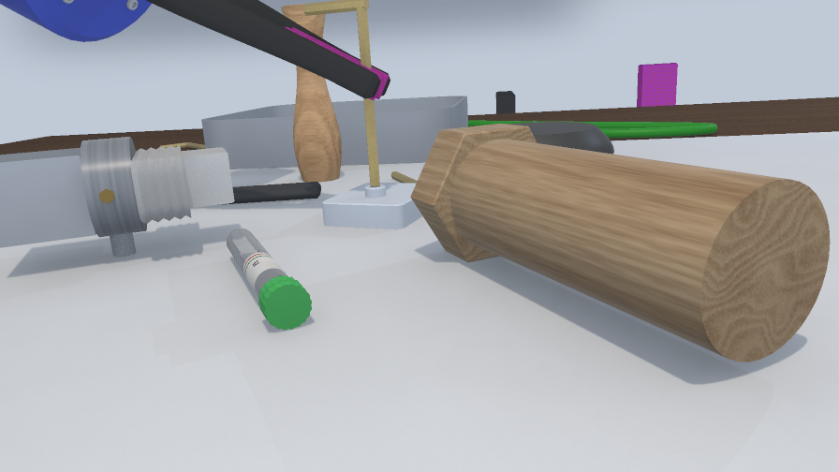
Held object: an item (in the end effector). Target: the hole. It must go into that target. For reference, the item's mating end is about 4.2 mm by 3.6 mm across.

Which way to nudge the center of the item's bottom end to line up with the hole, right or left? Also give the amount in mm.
0.1 mm left
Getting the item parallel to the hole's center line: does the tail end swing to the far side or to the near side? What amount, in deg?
0.1° to the far side
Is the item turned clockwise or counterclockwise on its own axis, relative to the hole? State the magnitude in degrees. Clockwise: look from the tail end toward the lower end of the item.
Can't tell exactly from this view: probably between 29.0° clockwise and 14.0° counterclockwise. A closer look or another angle would help.
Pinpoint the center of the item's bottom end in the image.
(375, 185)
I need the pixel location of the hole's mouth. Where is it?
(375, 186)
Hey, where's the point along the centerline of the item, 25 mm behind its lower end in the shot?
(370, 119)
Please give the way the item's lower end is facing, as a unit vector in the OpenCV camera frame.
[0.06, 0.96, 0.27]
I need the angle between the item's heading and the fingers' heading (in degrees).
62.2
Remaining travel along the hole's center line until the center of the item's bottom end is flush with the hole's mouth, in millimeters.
0.2 mm
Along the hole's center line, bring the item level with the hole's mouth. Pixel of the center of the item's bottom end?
(375, 186)
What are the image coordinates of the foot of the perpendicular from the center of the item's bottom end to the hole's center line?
(375, 185)
